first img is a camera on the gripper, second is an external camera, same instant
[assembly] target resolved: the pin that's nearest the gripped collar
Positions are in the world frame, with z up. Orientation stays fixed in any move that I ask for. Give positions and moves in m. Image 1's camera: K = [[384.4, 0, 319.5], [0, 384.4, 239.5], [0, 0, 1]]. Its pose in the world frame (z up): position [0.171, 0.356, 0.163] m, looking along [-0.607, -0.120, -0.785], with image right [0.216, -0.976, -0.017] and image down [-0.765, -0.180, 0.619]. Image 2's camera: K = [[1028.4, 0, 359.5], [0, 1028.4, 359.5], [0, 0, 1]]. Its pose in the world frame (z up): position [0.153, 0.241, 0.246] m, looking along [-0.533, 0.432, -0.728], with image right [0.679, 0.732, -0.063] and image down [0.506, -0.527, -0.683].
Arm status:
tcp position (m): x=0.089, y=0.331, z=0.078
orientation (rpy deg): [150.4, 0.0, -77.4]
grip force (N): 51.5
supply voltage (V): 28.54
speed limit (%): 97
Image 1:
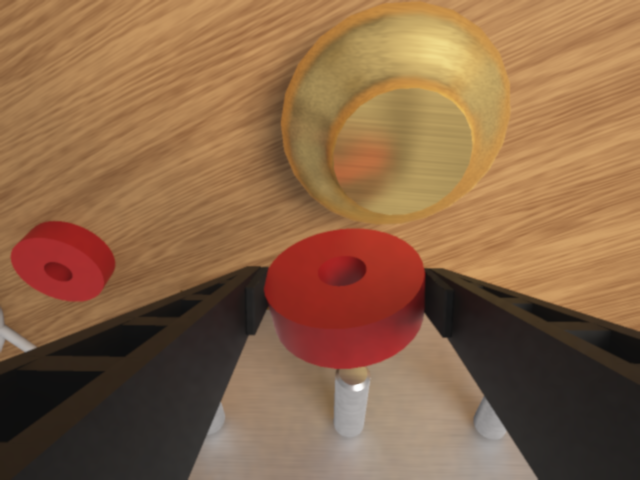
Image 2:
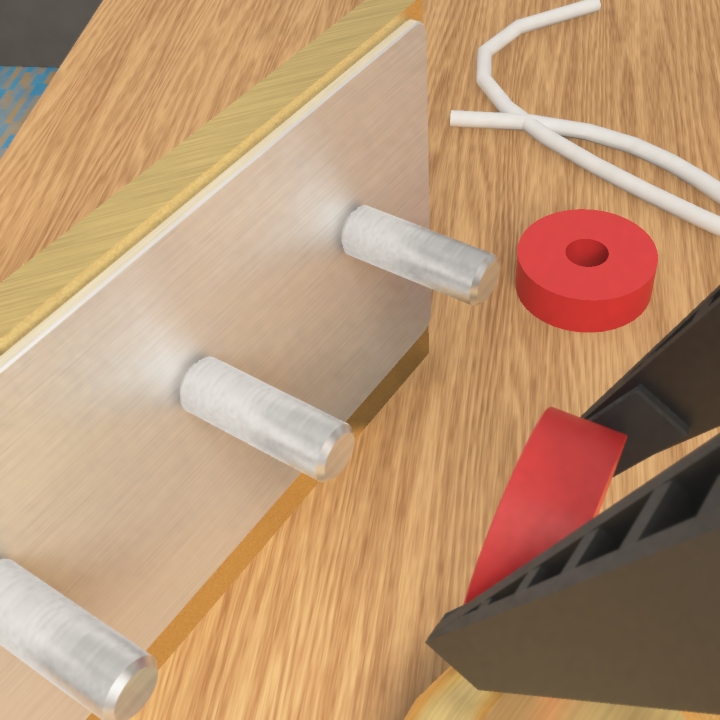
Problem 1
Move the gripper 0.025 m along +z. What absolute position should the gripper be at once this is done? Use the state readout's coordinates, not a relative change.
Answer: x=0.089, y=0.331, z=0.103
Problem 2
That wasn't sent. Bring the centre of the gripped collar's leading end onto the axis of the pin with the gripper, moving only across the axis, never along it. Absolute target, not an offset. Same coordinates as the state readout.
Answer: x=0.090, y=0.327, z=0.077
